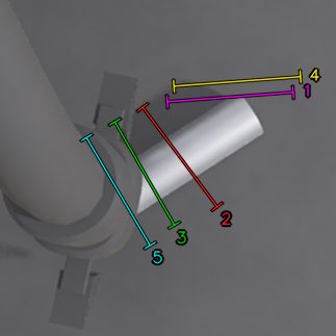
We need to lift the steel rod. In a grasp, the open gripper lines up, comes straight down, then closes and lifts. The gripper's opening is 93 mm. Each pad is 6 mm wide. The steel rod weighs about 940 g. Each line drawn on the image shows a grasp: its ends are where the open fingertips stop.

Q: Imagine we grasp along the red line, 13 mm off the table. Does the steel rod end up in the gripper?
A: Yes
